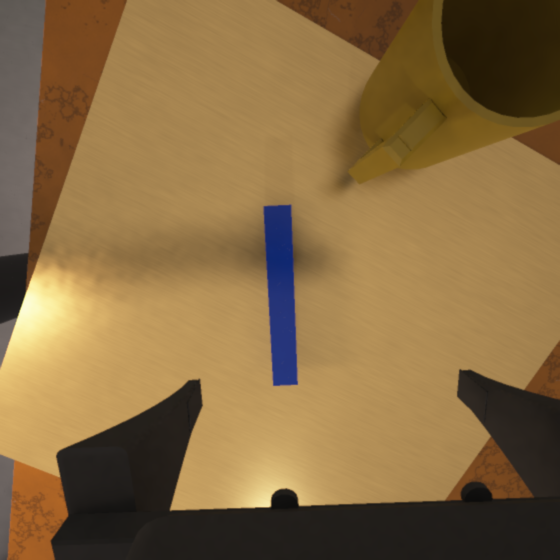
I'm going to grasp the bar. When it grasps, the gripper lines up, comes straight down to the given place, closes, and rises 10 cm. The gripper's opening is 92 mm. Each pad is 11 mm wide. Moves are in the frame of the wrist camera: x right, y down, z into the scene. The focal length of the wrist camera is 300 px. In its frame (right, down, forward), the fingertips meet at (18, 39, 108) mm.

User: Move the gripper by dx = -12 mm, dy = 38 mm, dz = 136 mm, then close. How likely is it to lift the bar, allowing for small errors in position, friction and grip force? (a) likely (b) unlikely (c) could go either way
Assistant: a

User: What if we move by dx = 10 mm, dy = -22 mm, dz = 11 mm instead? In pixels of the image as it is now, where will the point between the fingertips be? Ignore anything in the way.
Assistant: (350, 323)

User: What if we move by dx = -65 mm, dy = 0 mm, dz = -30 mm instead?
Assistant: (99, 428)
